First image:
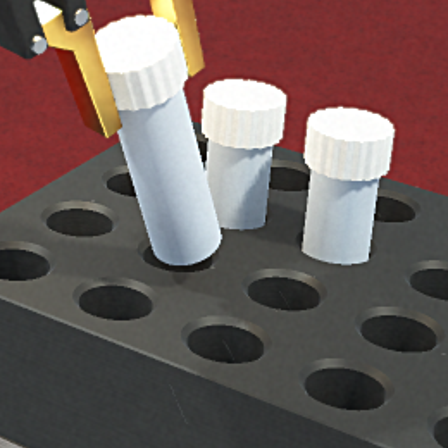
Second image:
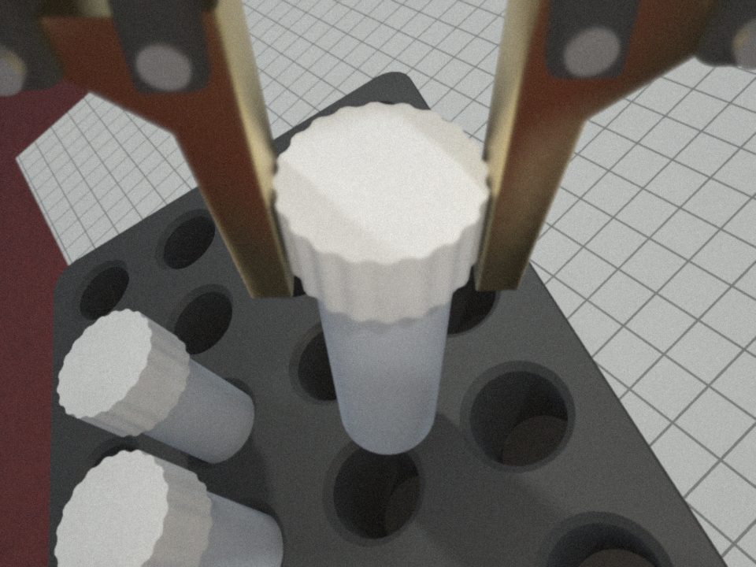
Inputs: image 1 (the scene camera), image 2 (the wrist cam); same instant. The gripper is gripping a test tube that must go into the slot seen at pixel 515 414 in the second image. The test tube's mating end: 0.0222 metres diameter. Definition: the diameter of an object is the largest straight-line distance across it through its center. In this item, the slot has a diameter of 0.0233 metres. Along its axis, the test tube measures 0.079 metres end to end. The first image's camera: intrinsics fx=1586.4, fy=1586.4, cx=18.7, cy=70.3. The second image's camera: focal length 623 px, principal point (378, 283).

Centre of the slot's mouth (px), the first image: (115, 298)
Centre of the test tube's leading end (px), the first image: (187, 243)
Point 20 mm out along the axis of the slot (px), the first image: (119, 241)
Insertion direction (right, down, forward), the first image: [-0.04, 0.93, 0.37]
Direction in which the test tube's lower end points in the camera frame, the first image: [0.26, 0.79, 0.55]
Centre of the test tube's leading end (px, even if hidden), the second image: (387, 409)
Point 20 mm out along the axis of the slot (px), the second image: (493, 382)
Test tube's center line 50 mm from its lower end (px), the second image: (384, 296)
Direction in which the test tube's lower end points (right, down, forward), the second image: [0.03, 0.55, 0.84]
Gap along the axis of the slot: 12.3 mm
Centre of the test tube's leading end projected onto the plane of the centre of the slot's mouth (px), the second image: (406, 425)
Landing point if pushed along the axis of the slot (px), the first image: (184, 277)
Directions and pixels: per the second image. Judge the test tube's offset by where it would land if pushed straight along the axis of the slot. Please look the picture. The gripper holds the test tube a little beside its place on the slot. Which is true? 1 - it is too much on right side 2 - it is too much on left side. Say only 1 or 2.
2
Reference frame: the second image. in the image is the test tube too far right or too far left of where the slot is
too far left
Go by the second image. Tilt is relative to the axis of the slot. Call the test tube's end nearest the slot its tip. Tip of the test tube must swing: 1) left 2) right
2
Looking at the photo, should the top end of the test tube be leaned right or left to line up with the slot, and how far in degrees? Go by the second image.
Left, 22.0°
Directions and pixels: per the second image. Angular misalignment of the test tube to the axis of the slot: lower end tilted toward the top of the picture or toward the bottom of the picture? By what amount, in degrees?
Down, 0.6°
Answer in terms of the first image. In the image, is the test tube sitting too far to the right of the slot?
Yes
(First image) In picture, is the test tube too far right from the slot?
Yes
